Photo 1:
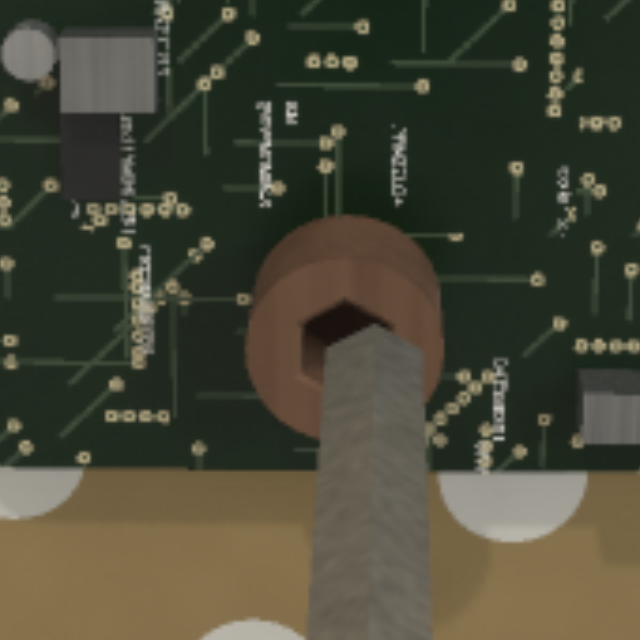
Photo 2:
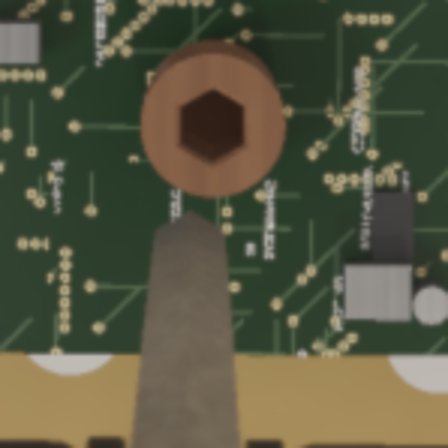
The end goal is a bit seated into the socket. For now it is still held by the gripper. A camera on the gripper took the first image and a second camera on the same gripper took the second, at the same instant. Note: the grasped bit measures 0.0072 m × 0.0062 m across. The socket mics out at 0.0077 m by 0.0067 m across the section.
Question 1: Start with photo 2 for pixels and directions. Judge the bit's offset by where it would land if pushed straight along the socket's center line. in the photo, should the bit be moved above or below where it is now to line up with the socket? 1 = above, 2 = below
1
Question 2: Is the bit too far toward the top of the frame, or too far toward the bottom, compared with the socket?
Too far toward the bottom
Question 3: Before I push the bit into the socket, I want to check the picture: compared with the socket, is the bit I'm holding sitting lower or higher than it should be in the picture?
lower
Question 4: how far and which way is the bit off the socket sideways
2 mm left
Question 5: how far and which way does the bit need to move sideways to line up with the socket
2 mm right
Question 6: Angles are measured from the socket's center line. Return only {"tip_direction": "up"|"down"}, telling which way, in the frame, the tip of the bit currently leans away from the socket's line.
{"tip_direction": "down"}
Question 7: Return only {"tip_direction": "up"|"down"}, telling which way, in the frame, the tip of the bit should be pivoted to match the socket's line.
{"tip_direction": "up"}
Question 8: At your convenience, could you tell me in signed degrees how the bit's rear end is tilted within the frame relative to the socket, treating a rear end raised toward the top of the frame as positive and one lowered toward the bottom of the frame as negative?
+2.0°
